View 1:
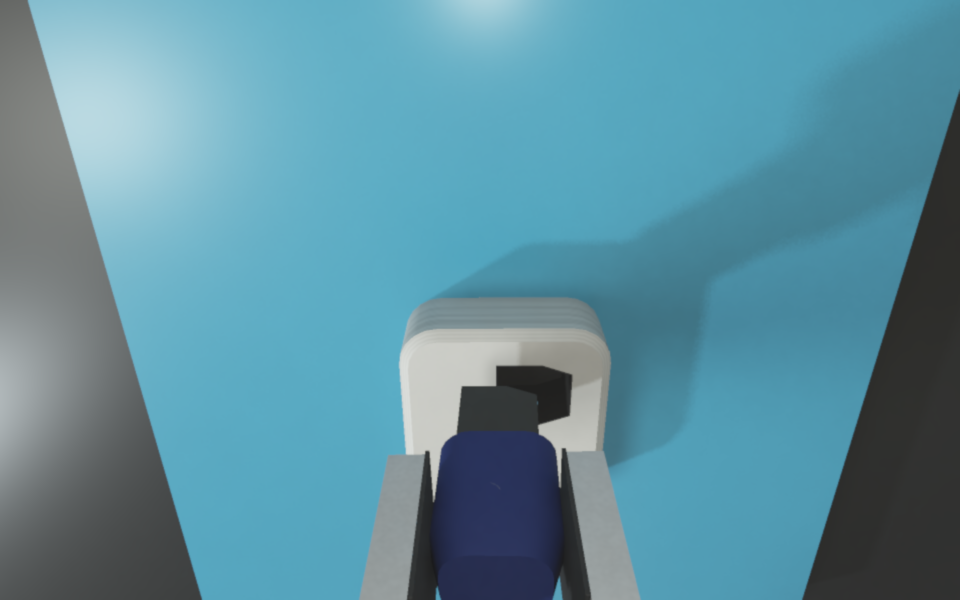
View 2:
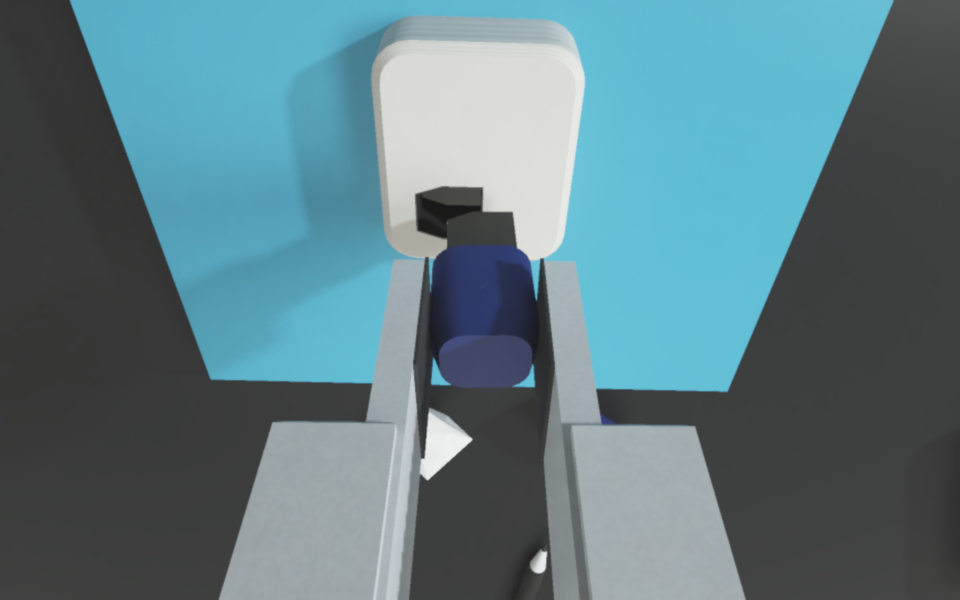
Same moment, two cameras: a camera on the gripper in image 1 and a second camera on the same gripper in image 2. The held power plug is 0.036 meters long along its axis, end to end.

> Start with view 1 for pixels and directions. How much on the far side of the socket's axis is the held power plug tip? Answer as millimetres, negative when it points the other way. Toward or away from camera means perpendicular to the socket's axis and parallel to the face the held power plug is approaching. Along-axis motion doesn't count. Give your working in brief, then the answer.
View 1: tip at [499, 413], socket at [533, 395]
View 2: tip at [479, 236], socket at [449, 213]
Let g be the gap along the axis, d the offset away from view 1's camera, and s the offset to the right in view 1
s ≈ -6.4 mm
In view 1 it looks 2.4 mm out along the axis: 0.57 g + 0.82 d + 0.04 s = 2.4
In view 2 it looks 4.1 mm out along the axis: 0.56 g - 0.82 d + 0.12 s = 4.1
Solving: g = 6.7 mm, d = -1.4 mm
Answer: -1.4
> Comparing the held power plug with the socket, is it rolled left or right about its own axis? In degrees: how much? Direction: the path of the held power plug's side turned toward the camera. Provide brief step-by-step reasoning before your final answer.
Across its tip, its midline runs from [463, 413] to [536, 413]
Matched to the socket, that would run from [463, 412] to [536, 414]
So it's rolled about 1° left
Answer: 1° left
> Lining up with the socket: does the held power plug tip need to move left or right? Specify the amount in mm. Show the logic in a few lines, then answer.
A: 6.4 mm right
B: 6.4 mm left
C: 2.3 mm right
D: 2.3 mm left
Tip at [499, 413], socket at [533, 395]
Gap along the axis ≈ 6.6 mm
Pushed straight in, it lands at [498, 391]
Its miss has a component of 34.4 px left
Scale that way ≈ 5.41 px/mm
Offset = 34.4 / 5.41 = 6.4 mm
Answer: A
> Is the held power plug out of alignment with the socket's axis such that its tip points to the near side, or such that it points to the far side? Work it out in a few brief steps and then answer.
Tip at [499, 413]
30 mm back along its center line: [496, 552]
If it were straight, that would be at [504, 546]
The difference has a component of 5.1 px to the far side
At about 5.36 px/mm, that's 5.1 / 5.36 = 1.0 mm
Its rear end leans asin(1.0 / 30) = 2° that way, so its tip points to the near side
Answer: Near side
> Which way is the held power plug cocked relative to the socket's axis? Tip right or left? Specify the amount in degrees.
2° right
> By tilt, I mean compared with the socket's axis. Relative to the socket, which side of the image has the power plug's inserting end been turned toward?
Right
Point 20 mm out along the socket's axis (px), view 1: [542, 468]
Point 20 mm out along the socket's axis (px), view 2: [444, 274]
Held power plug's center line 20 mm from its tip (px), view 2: [482, 300]
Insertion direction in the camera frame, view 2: [0.01, -0.67, 0.74]
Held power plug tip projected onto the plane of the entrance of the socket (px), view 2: [480, 218]
